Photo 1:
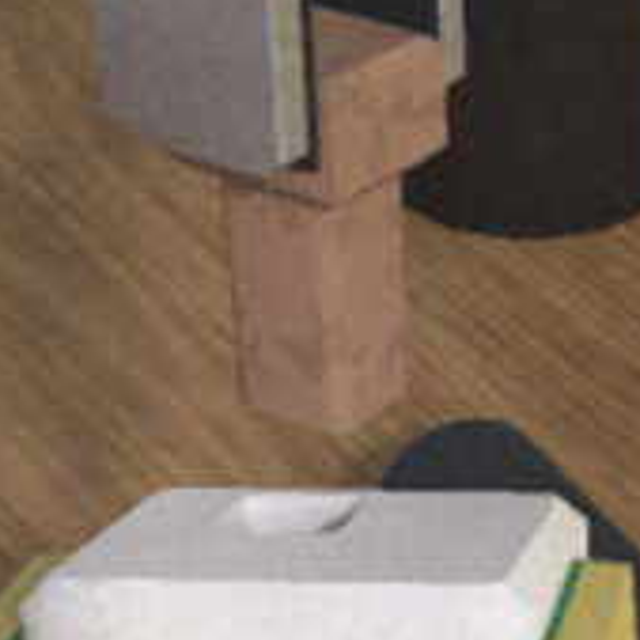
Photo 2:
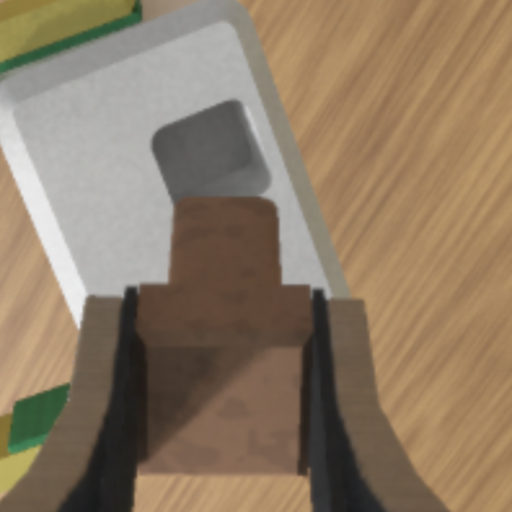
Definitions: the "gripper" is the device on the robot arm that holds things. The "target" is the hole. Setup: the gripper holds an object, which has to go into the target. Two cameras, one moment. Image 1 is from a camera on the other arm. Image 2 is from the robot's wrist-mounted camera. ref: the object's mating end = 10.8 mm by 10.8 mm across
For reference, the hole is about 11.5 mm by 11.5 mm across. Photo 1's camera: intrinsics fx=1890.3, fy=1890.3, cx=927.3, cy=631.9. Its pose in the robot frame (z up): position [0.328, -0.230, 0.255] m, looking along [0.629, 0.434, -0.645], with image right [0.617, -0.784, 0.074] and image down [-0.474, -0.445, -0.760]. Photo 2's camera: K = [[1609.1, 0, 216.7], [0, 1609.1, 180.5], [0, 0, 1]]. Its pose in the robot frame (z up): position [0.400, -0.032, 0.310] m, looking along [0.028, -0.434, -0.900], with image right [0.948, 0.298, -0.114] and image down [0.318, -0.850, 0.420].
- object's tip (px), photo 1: (326,396)
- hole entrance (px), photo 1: (289,513)
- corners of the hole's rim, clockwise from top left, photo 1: (201,532), (246,494), (372,496), (335,534)
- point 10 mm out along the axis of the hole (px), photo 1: (277,404)
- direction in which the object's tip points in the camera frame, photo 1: [-0.12, 0.81, 0.57]
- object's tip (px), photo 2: (225,242)
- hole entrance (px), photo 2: (212,161)
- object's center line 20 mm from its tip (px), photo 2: (224,343)
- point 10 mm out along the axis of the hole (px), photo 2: (229,184)
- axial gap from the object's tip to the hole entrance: 11 mm
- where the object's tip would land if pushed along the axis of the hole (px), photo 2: (205,211)
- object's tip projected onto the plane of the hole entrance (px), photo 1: (338,523)
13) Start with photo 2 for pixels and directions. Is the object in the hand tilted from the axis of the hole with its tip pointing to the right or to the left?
right
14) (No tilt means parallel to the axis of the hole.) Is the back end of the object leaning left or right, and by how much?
Left, 10.9°
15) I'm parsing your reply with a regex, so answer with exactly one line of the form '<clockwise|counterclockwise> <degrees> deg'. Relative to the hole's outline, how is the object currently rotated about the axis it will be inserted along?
clockwise 19.6 deg
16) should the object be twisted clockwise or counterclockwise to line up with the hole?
counterclockwise
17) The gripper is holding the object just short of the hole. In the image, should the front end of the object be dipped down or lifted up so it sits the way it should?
down
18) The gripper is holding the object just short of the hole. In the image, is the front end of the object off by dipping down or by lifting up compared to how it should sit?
up
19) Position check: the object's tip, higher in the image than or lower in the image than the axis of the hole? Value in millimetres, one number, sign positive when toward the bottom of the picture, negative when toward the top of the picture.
6
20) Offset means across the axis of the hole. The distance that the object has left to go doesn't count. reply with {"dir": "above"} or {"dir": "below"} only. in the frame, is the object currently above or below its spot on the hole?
{"dir": "below"}
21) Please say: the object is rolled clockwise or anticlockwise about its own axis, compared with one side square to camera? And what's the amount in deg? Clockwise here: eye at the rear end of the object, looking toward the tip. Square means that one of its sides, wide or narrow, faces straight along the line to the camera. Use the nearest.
0.0°
